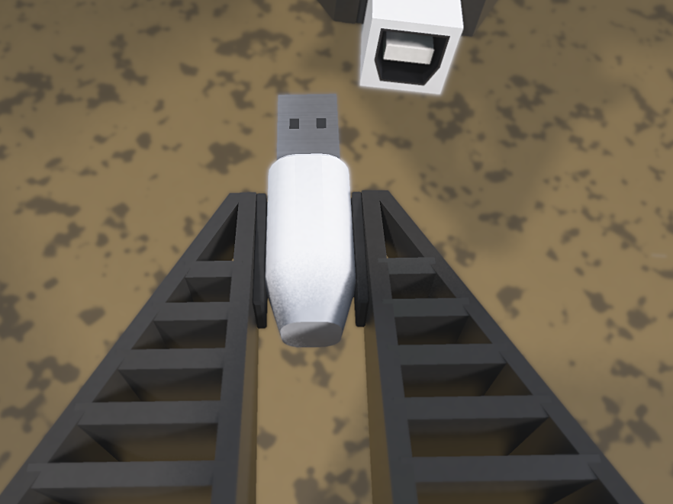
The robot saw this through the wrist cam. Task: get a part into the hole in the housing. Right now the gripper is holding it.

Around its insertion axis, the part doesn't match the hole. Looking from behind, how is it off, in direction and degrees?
Counter-clockwise by 5°

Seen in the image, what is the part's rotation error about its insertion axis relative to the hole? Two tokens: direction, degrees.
anticlockwise 5

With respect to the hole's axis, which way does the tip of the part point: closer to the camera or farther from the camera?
closer

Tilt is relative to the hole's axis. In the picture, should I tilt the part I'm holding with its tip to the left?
No

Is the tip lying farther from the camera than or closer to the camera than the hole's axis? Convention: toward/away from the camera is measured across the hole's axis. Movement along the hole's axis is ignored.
farther

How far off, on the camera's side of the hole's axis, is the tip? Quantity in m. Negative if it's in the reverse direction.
-0.0056

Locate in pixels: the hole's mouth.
[408, 58]

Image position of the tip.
[307, 112]

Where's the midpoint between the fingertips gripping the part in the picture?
[309, 207]

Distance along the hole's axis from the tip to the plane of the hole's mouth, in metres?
0.0047 m

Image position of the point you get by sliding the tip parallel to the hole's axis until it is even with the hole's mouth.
[309, 89]

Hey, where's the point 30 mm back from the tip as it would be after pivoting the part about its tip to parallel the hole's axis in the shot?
[289, 297]

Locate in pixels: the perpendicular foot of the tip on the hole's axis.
[409, 82]
